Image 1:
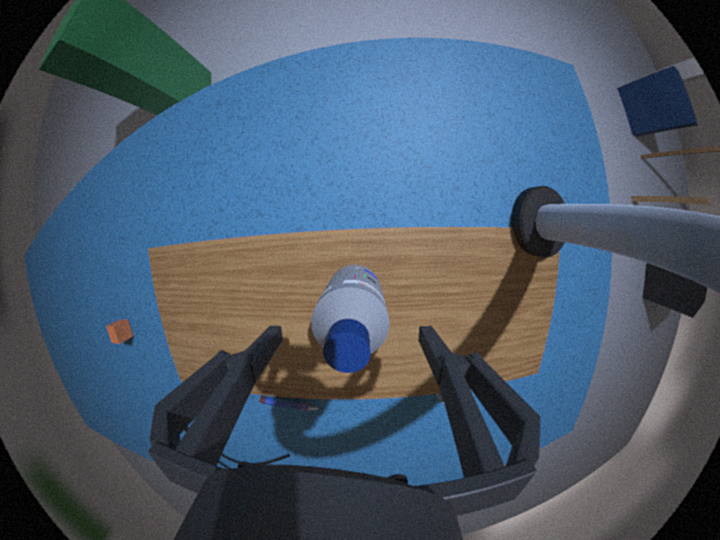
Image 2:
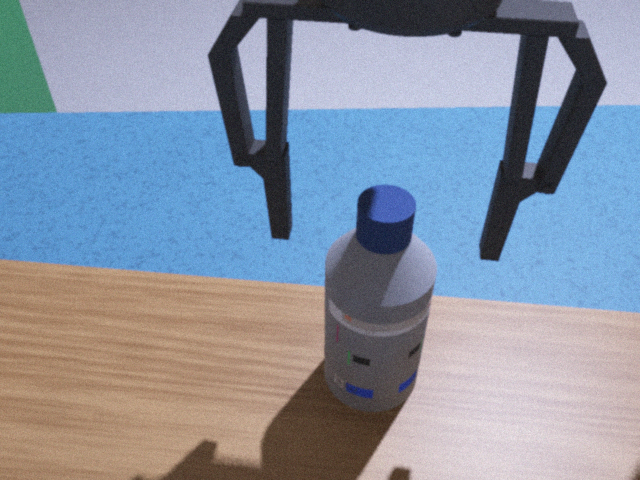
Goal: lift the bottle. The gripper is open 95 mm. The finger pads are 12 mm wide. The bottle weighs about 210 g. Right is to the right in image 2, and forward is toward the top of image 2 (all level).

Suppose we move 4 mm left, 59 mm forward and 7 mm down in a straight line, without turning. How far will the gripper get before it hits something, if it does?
All the way
